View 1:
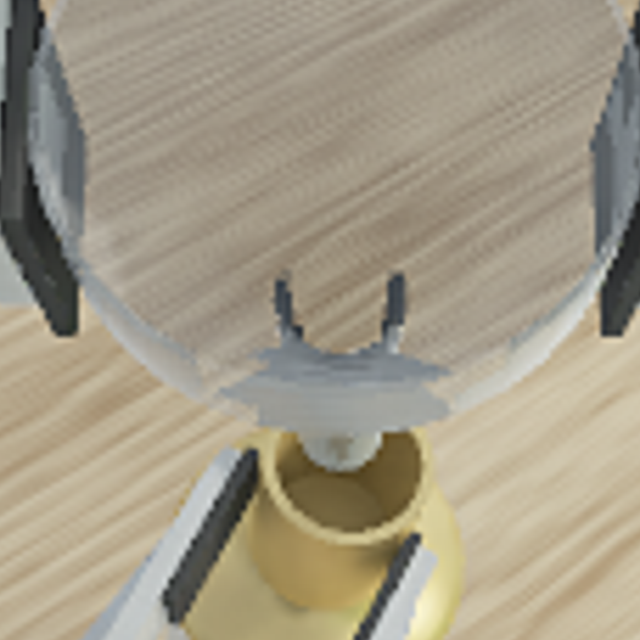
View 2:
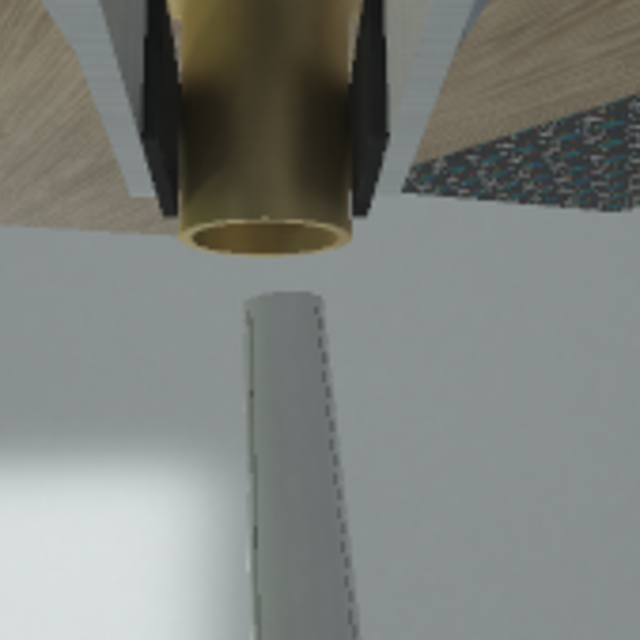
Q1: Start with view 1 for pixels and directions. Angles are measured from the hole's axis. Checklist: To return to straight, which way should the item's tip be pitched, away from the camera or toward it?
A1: The tip should be pitched 7° toward the camera.

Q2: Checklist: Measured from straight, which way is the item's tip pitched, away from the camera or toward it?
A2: The tip is pitched 7° away from the camera.

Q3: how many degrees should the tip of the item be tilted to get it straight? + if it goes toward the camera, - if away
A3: +7°

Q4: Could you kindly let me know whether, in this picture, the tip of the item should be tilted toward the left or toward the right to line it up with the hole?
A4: The tip should be tilted toward the left.

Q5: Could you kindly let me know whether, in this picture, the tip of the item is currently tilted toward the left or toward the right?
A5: The tip is tilted toward the right.

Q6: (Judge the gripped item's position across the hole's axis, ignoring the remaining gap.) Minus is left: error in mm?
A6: -2 mm
